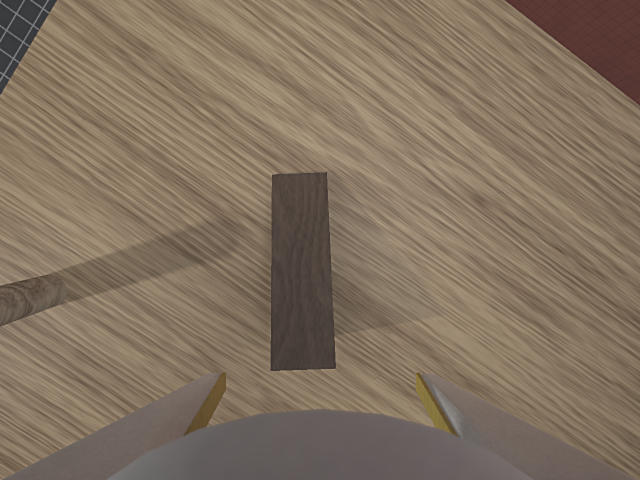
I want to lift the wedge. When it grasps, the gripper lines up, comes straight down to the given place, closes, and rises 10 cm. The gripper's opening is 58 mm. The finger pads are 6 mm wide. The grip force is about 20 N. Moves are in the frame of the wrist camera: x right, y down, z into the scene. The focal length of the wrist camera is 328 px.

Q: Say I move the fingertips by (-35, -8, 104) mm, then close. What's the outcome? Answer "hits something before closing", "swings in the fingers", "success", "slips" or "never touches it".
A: hits something before closing

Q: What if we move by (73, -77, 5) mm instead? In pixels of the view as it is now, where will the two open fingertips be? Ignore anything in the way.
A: (458, 133) and (639, 133)
